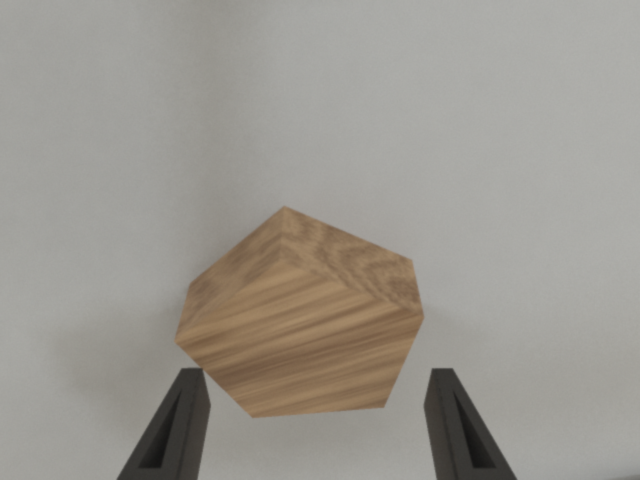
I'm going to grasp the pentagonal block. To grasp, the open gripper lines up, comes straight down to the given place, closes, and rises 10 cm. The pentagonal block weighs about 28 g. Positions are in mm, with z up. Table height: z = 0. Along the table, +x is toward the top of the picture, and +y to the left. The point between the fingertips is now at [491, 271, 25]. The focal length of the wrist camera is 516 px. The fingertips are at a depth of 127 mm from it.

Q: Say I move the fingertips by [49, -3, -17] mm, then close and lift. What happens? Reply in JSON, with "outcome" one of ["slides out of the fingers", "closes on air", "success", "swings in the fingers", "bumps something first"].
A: {"outcome": "closes on air"}

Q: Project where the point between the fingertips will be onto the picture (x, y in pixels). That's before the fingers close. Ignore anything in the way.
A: [328, 179]

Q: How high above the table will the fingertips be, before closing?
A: 7 mm

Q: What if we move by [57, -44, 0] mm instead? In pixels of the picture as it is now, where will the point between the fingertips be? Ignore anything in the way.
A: [567, 195]

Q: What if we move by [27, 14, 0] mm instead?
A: [251, 312]

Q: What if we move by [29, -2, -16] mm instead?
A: [323, 254]
